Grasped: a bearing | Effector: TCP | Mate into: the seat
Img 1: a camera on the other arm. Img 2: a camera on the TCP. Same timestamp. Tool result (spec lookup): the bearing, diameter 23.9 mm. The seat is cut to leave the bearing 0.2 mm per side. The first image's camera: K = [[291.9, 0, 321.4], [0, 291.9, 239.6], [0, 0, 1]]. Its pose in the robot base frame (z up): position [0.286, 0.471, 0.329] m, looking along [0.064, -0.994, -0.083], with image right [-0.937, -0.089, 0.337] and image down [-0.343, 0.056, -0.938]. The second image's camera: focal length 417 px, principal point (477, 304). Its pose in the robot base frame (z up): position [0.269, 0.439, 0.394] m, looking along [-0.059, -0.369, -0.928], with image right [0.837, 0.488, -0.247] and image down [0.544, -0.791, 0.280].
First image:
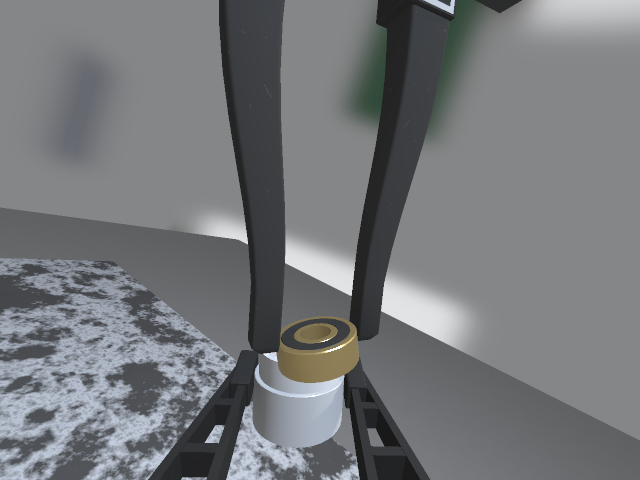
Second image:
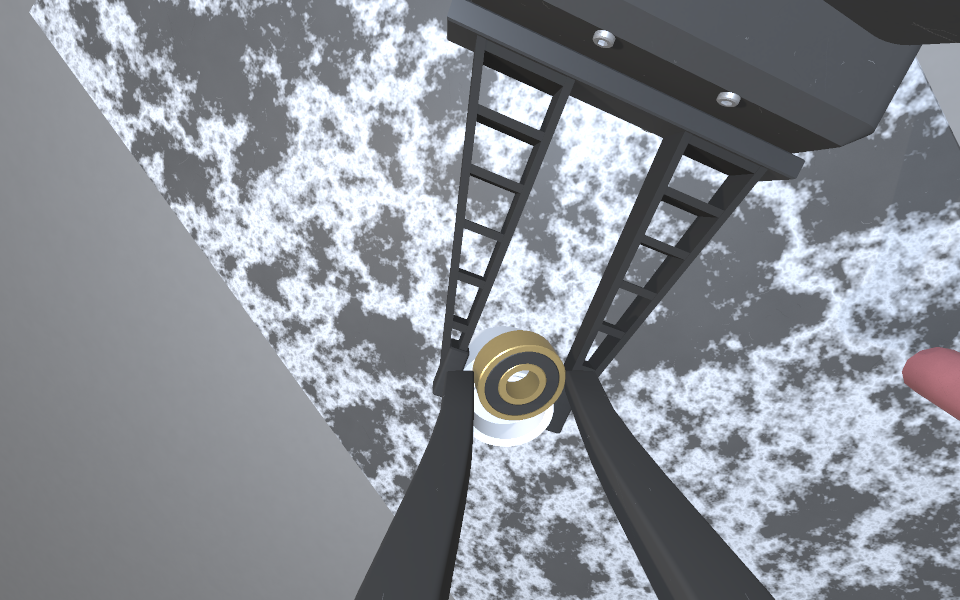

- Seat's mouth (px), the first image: (301, 345)
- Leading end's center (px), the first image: (318, 357)
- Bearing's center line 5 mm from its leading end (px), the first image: (316, 341)
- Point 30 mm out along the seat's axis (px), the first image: (305, 262)
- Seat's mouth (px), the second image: (506, 410)
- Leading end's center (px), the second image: (514, 368)
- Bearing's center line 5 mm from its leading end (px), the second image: (519, 378)
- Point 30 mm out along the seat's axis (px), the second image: (514, 492)
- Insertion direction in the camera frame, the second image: [0.00, -0.42, 0.91]
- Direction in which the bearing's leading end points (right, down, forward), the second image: [-0.18, -0.42, 0.89]
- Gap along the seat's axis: 4 mm
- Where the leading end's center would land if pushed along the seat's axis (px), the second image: (513, 359)
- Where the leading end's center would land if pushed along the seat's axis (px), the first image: (317, 371)
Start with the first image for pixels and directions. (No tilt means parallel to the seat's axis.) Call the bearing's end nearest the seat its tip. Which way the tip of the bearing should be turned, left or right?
It should be turned to the left.
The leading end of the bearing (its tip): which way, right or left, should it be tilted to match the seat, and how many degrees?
Left, 10°
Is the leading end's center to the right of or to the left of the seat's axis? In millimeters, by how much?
Right, 6 mm
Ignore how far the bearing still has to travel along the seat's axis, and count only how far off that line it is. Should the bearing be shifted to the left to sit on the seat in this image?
Yes
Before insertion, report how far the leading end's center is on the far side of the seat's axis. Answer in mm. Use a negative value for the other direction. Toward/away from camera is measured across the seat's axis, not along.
-17
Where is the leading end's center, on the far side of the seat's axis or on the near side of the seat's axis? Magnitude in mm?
Near side, 17 mm
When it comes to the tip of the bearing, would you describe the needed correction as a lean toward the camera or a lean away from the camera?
Toward
